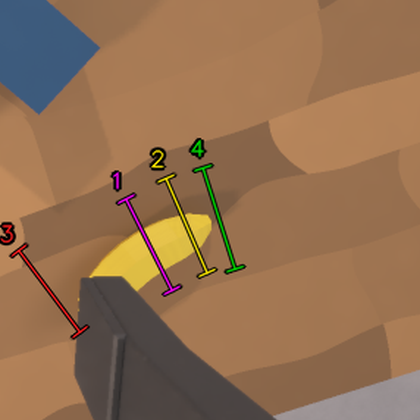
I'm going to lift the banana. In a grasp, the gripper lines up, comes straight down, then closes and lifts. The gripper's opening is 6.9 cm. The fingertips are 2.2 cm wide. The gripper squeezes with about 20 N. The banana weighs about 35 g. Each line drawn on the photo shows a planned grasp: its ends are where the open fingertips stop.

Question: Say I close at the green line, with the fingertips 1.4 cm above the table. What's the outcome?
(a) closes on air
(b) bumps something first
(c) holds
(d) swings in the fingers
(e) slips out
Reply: e
